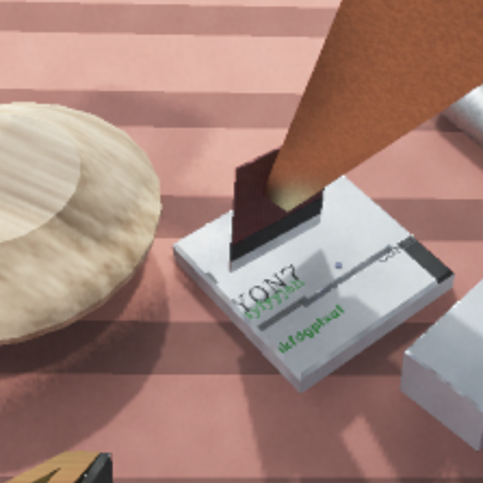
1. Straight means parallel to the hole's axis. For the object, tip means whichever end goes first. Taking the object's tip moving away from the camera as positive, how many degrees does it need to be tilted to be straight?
3°
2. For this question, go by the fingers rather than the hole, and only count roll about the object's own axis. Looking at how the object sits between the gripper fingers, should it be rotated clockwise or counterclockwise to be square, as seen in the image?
Counterclockwise
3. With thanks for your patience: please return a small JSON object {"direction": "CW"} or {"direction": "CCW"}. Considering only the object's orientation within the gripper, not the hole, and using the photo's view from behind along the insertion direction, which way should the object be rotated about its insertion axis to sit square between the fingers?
{"direction": "CCW"}
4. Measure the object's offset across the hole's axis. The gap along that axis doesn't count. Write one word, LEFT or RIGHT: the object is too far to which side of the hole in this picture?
LEFT
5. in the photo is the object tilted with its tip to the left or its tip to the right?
left
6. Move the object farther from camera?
No
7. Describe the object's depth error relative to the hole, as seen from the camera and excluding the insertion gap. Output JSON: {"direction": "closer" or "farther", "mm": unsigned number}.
{"direction": "farther", "mm": 4.3}
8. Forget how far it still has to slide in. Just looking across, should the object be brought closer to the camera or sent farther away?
closer
